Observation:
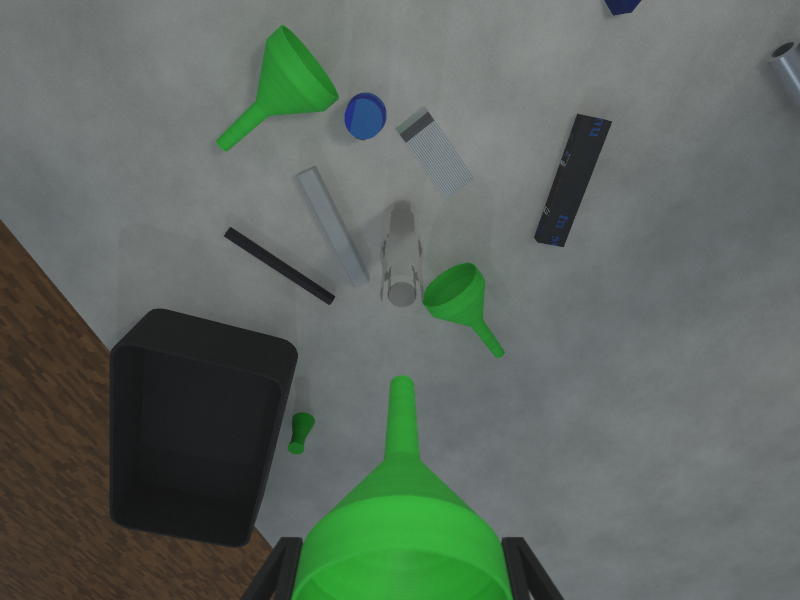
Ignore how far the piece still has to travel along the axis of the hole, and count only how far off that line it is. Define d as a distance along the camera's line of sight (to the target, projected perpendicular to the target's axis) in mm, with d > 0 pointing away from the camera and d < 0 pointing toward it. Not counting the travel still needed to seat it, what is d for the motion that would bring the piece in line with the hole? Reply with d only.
-0.8
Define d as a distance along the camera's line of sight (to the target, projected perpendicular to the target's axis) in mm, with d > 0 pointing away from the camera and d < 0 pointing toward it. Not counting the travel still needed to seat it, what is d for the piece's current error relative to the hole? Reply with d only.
0.8
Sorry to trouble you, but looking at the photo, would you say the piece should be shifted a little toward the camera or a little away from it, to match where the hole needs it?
toward
